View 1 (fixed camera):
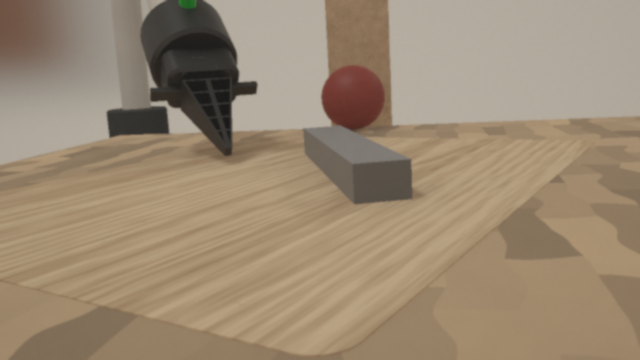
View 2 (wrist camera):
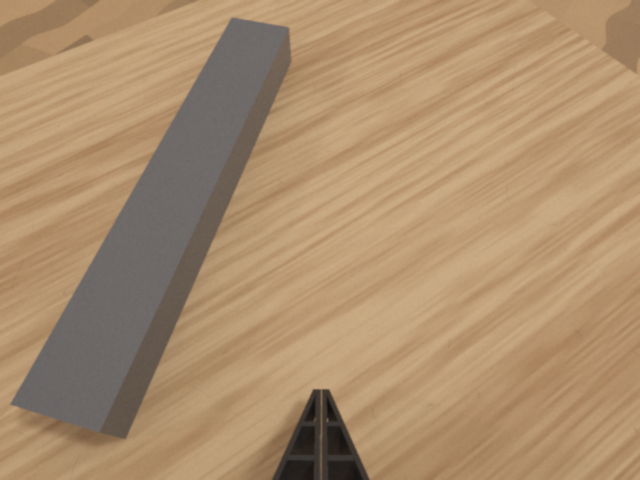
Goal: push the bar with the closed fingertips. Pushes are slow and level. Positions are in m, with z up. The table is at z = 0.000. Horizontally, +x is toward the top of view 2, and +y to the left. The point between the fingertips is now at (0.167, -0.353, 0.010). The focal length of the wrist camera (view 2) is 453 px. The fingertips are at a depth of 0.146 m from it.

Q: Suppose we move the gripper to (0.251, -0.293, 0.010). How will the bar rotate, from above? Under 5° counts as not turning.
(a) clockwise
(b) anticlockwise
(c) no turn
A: a
